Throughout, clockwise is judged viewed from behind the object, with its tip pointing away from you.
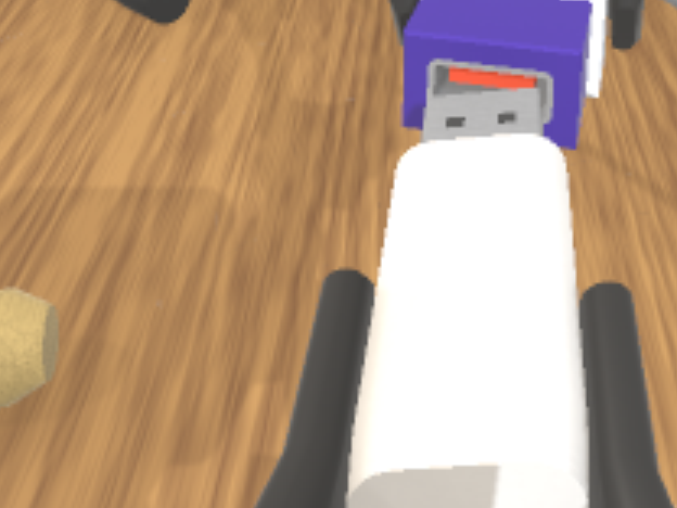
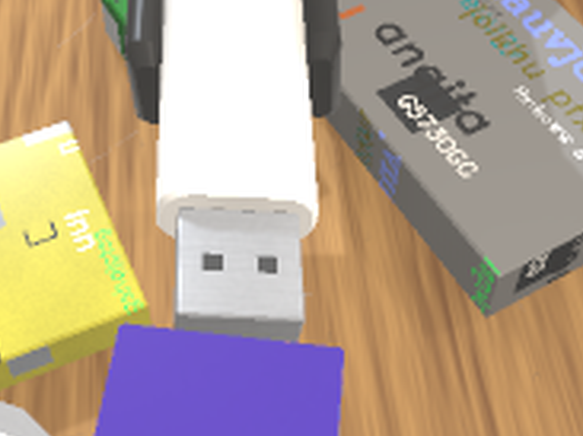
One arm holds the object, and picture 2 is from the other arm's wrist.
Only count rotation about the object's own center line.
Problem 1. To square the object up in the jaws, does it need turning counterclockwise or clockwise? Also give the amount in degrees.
Clockwise, 9°
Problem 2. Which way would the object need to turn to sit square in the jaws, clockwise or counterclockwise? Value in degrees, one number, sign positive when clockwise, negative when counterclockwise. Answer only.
9
